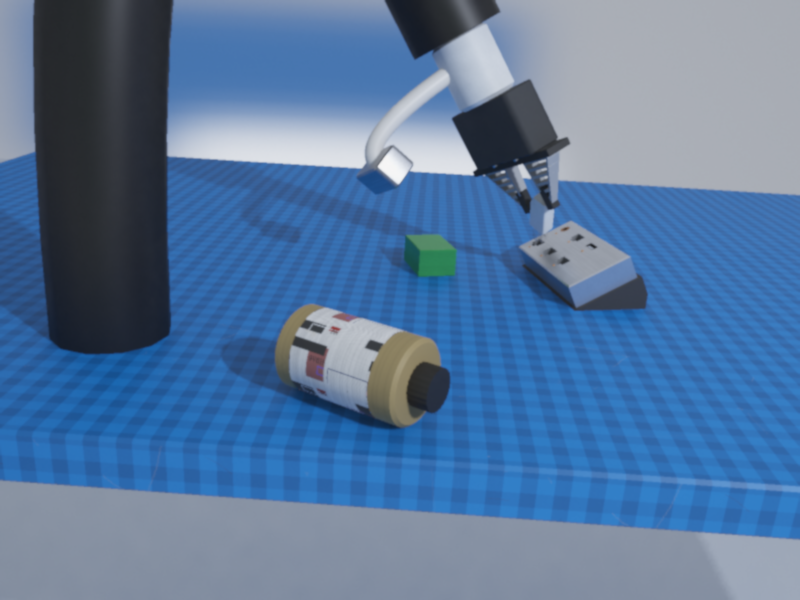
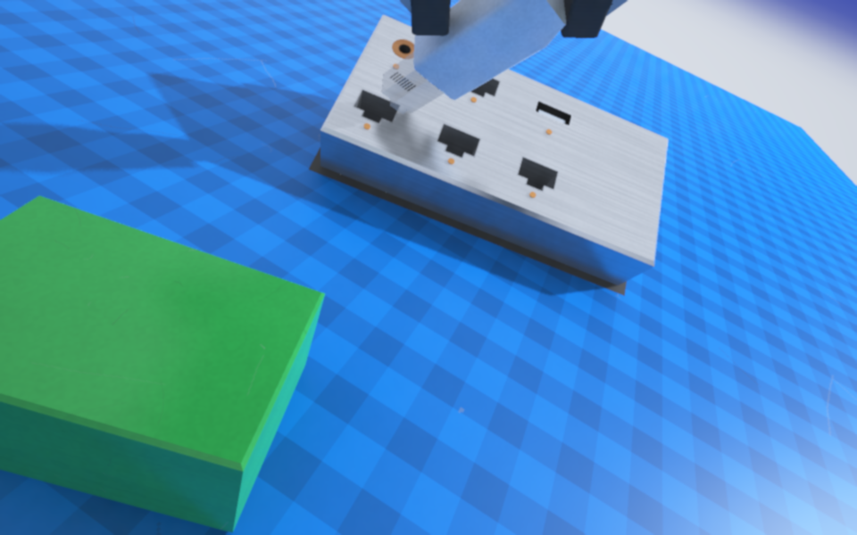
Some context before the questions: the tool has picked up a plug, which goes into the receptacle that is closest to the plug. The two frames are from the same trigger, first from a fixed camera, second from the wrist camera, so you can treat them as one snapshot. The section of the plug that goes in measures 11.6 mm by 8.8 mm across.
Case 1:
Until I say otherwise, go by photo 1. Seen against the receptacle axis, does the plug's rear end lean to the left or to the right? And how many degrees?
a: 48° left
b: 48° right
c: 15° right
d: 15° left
c

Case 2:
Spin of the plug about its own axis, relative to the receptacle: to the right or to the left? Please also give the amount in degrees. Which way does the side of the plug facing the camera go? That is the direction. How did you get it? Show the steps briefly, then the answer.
Across its tip, its midline runs from (535, 233) to (544, 241)
Matched to the receptacle, that would run from (536, 232) to (542, 241)
So it's rolled about 17° to the right
Final answer: Right, 17°

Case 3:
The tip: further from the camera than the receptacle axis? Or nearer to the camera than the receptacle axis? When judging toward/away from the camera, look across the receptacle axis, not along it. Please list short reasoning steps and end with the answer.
Photo 1: tip at (539, 237), receptacle at (538, 242)
Photo 2: tip at (396, 94), receptacle at (377, 106)
Let g be the gap along the axis, d the offset away from photo 1's camera, and s the offset to the right in photo 1
s ≈ 2.6 mm
In photo 1 it looks 3.9 mm out along the axis: 0.92 g + 0.4 d = 3.9
In photo 2 it looks 5.0 mm across the axis (right is positive): -0.89 d + 0.45 s = 5.0
Solving: g = 6.1 mm, d = -4.3 mm
Final answer: Nearer

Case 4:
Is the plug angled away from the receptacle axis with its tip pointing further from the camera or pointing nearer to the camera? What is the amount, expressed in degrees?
Further, 31°

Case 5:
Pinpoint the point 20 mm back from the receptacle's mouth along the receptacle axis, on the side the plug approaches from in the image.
(531, 222)

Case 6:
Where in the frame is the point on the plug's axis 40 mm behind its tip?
(542, 206)

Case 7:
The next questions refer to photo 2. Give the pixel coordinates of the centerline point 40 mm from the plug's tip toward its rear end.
(514, 16)

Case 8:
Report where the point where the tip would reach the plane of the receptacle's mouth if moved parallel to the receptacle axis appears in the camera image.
(393, 108)

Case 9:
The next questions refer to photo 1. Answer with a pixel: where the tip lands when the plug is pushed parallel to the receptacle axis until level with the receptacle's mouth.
(542, 243)

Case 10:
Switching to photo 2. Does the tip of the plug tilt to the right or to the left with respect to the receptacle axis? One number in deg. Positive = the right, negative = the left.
-34
